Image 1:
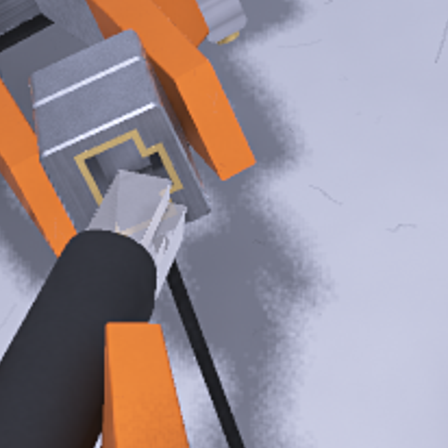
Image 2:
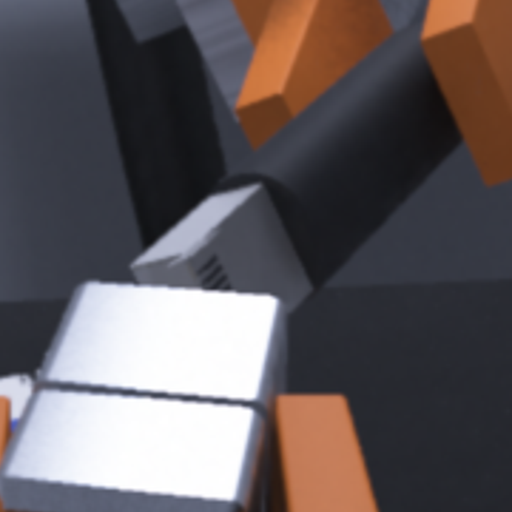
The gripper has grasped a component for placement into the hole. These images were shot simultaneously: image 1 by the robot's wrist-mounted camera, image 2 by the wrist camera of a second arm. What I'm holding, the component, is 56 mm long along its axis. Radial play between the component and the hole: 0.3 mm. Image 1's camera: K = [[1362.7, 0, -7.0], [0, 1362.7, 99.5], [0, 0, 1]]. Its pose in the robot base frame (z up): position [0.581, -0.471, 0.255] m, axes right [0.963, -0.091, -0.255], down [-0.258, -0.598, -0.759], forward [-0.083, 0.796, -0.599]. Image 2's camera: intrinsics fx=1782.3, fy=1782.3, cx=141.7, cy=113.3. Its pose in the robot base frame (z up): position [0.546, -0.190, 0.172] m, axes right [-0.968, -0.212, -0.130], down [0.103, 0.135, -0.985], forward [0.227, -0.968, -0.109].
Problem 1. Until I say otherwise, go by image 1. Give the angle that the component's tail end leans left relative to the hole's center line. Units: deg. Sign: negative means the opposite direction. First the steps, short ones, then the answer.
Tip at [142, 212]
30 mm back along its center line: [71, 355]
If it were straight, that would be at [177, 342]
The difference has a component of 106.3 px left
At about 9.29 px/mm, that's 106.3 / 9.29 = 11.4 mm
Its tail end leans asin(11.4 / 30) = 22° that way, so its tip points right
Final answer: 22
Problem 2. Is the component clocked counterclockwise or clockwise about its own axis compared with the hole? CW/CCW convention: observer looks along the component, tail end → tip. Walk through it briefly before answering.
Across its tip, its midline runs from [109, 205] to [176, 219]
Matched to the hole, that would run from [112, 219] to [173, 204]
So it's rolled about 28° clockwise
Final answer: Clockwise
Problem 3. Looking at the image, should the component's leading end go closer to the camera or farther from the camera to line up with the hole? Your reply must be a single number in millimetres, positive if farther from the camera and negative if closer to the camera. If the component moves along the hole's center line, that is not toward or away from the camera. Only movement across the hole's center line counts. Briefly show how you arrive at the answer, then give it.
Image 1: tip at [142, 212], hole at [126, 185]
Image 2: tip at [183, 317], hole at [180, 385]
Let g be the gap along the axis, d the offset away from image 1's camera, and s the offset to the right in image 1
s ≈ 1.1 mm
In image 1 it looks 3.8 mm out along the axis: 0.46 g + 0.89 d - 0.01 s = 3.8
In image 2 it looks 5.9 mm out along the axis: 0.54 g - 0.77 d - 0.35 s = 5.9
Solving: g = 10.2 mm, d = -1.0 mm
Final answer: 1.0
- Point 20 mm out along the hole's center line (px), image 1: [145, 259]
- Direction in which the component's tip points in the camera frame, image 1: [0.35, -0.45, 0.82]
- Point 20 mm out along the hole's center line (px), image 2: [212, 276]
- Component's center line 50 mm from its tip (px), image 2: [412, 100]
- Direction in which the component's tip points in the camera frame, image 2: [-0.53, 0.40, -0.75]
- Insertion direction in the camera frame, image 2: [-0.17, 0.38, -0.91]
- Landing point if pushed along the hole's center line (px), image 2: [164, 375]
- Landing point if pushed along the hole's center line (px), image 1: [132, 176]
